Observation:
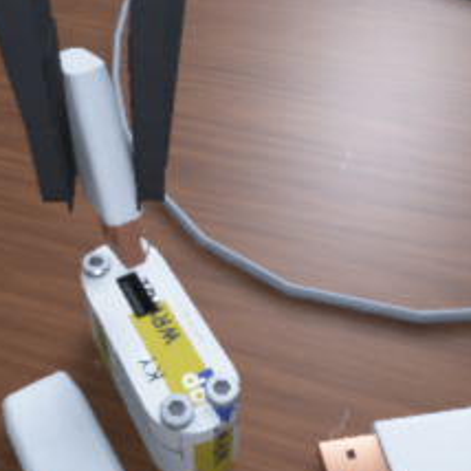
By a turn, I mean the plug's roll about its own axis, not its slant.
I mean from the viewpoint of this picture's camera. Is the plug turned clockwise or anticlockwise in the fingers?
Anticlockwise
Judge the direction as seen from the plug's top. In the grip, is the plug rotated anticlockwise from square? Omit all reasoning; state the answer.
Yes
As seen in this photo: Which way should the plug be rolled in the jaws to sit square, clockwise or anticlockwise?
Clockwise
